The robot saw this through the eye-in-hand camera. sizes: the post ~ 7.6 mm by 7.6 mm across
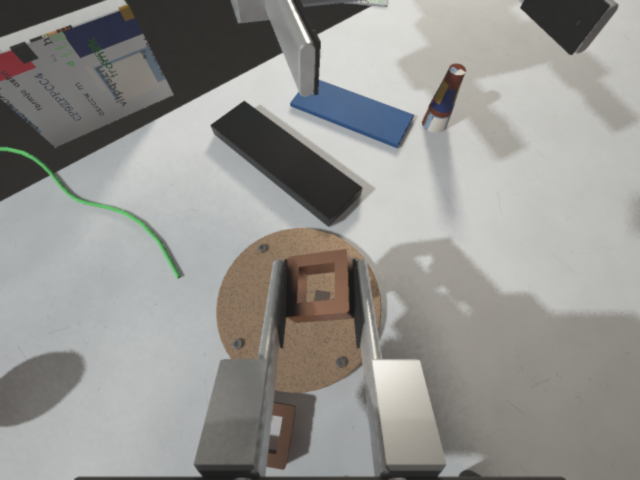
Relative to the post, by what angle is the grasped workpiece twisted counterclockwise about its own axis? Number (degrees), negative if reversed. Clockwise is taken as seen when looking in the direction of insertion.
9.5
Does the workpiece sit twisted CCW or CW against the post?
It sits twisted 9.5° CCW.
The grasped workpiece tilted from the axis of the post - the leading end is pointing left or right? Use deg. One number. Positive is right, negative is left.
18.5
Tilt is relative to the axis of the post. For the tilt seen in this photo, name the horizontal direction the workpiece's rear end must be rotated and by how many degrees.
Right, 18.5°
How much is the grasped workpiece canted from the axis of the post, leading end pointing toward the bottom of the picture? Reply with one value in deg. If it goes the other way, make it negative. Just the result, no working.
3.6
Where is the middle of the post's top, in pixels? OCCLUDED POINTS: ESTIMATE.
(322, 298)
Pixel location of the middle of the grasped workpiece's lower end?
(323, 290)
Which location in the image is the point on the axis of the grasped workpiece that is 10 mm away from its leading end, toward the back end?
(316, 283)
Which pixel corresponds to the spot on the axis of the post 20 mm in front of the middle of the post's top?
(322, 287)
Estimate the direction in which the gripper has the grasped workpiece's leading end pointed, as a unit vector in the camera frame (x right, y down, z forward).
[0.32, 0.45, 0.84]
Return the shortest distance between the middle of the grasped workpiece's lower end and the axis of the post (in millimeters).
0.8 mm
